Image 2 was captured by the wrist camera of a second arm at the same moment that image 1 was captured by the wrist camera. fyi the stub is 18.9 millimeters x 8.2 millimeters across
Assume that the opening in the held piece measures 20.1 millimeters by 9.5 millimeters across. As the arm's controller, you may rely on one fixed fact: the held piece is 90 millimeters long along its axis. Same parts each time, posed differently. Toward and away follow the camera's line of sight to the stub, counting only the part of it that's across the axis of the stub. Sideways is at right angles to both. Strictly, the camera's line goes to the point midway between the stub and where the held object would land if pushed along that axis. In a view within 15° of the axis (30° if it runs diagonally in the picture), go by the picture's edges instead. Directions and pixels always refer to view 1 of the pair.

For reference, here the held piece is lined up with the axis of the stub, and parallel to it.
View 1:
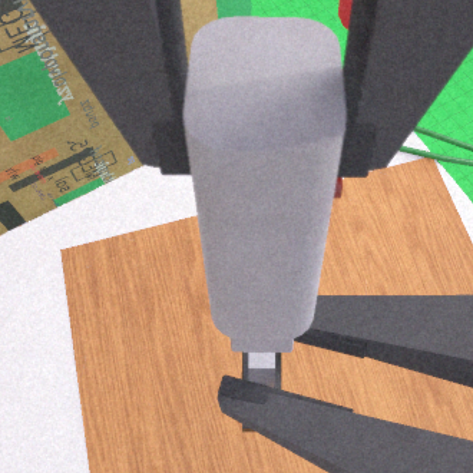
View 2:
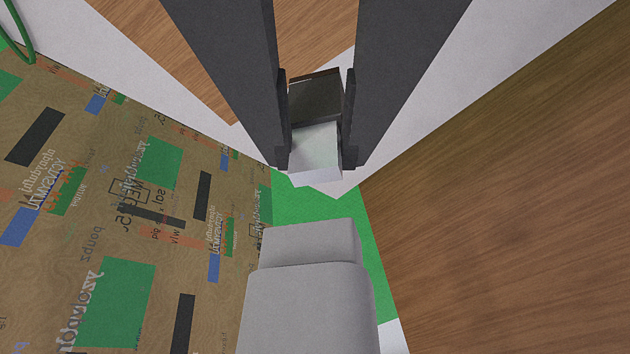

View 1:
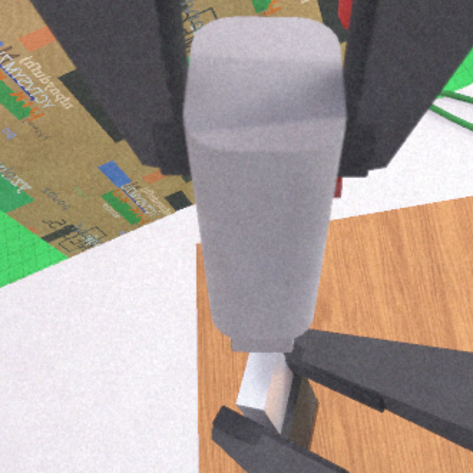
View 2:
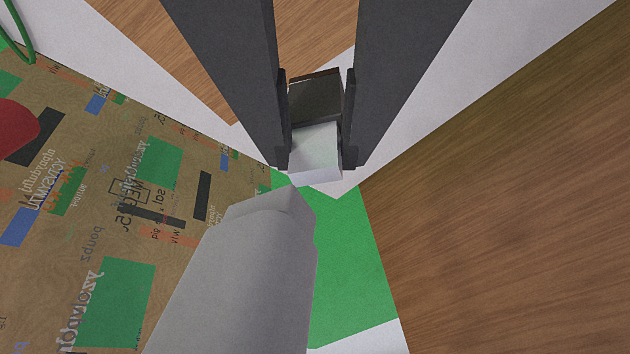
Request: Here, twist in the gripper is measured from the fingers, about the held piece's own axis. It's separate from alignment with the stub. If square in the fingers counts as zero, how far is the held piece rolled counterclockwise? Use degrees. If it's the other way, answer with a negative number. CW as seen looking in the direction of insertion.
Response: 0
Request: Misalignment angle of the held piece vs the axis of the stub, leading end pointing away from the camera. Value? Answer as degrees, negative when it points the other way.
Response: 7
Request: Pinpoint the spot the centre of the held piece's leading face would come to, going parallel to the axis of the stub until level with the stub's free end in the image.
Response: (271, 324)
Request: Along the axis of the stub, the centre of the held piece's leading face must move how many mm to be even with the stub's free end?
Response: 12.6 mm

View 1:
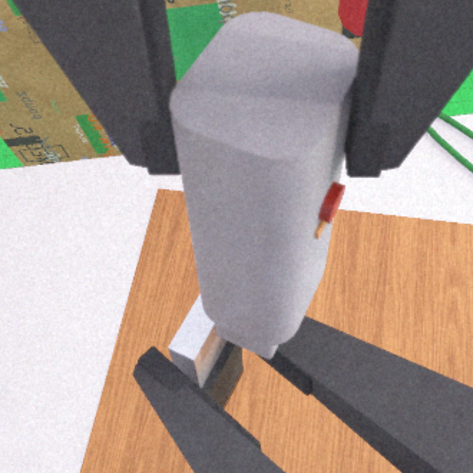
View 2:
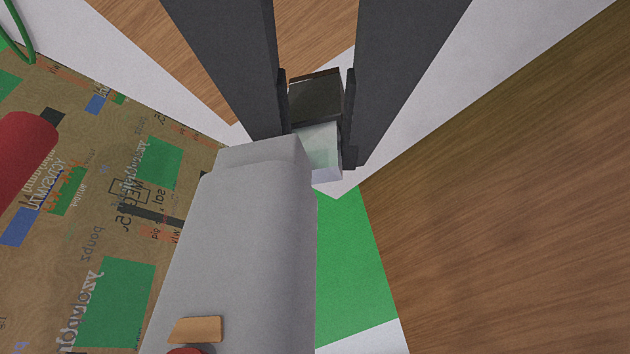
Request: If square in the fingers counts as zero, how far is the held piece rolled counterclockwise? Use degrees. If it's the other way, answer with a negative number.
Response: -25
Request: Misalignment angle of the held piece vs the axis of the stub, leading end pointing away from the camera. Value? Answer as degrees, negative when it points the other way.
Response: 0
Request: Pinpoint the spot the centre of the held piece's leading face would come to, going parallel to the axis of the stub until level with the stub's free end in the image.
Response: (264, 307)
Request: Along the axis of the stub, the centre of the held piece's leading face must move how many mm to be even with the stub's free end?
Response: 0.7 mm

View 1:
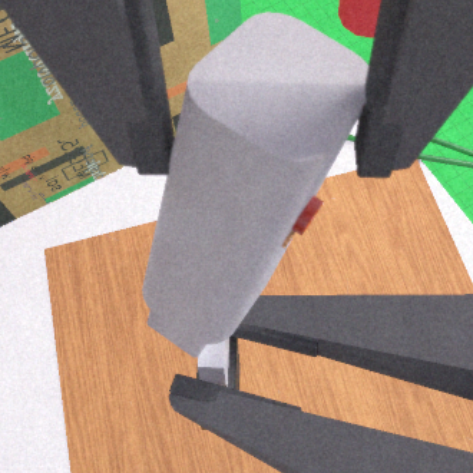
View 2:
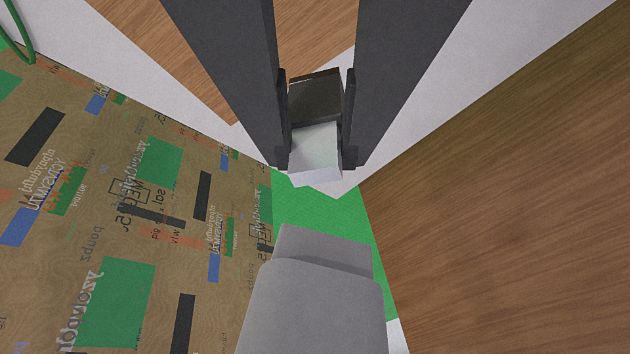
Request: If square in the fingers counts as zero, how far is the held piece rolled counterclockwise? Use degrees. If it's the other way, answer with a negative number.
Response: -30
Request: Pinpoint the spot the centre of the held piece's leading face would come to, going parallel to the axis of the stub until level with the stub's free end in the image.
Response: (205, 342)
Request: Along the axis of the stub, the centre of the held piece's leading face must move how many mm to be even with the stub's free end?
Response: 28.2 mm

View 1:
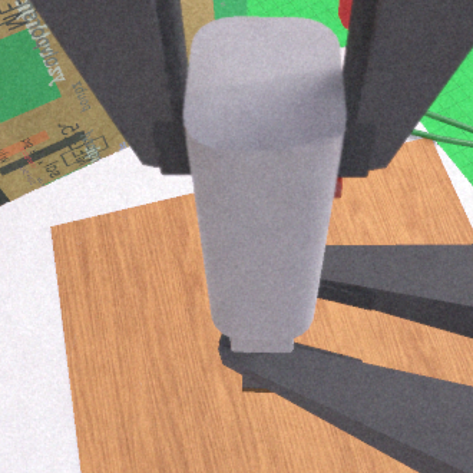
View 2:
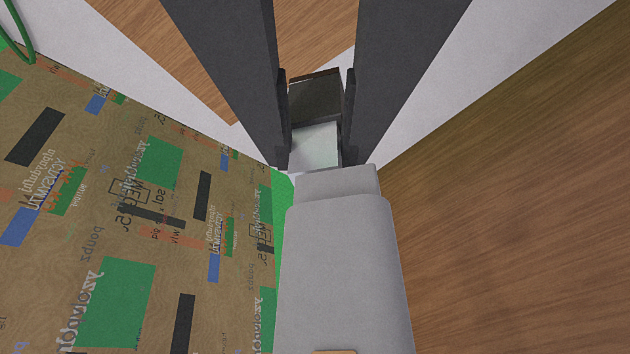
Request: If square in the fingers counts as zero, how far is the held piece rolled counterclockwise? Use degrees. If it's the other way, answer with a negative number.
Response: 0
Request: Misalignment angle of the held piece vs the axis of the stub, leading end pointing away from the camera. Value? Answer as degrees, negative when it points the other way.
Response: 0
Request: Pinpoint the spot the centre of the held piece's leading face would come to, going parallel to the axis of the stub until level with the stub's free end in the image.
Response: (262, 311)
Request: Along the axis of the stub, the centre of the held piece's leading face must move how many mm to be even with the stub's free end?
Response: 3.8 mm
